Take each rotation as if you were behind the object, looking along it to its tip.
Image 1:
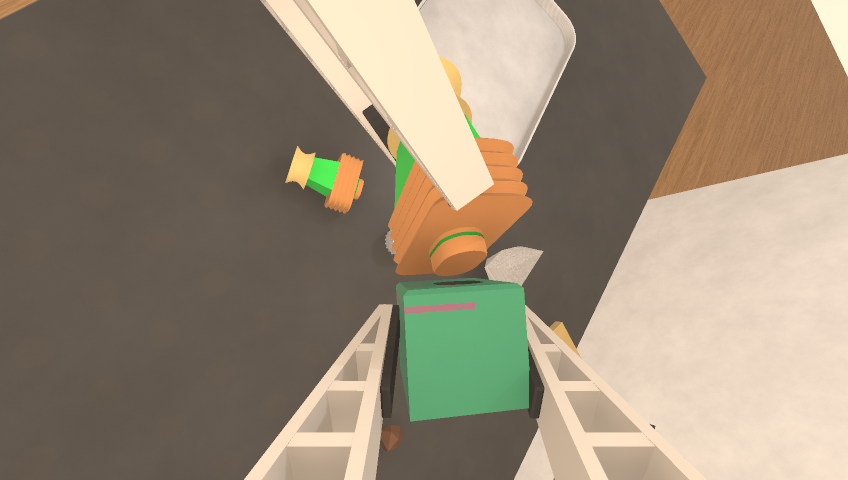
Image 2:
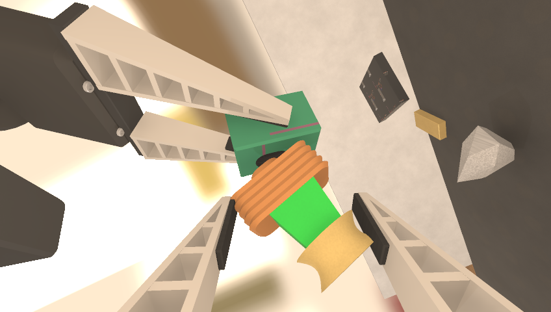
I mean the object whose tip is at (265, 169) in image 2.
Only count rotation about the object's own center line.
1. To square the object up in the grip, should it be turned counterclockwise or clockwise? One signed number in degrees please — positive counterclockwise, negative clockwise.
-14

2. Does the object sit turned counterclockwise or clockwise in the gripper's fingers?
Counterclockwise
